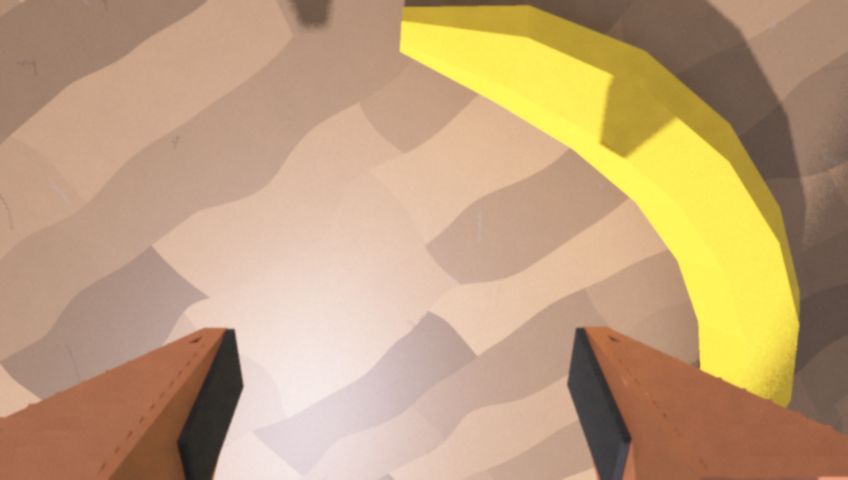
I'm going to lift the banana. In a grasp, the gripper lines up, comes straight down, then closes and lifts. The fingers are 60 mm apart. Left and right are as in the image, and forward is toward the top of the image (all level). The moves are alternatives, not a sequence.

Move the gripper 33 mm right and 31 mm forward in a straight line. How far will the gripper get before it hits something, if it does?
All the way

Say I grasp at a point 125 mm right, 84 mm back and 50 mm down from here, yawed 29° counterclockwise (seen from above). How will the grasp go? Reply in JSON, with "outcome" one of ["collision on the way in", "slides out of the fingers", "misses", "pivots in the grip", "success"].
{"outcome": "misses"}

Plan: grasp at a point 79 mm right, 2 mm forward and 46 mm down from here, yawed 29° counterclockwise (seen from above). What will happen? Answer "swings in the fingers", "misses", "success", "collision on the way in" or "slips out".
success

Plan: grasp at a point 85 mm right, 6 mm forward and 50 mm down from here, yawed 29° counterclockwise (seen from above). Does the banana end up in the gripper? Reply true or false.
true

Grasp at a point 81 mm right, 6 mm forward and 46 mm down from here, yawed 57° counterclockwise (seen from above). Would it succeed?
Yes.

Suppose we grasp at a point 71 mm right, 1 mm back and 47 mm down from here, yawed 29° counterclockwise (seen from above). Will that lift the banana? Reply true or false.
true
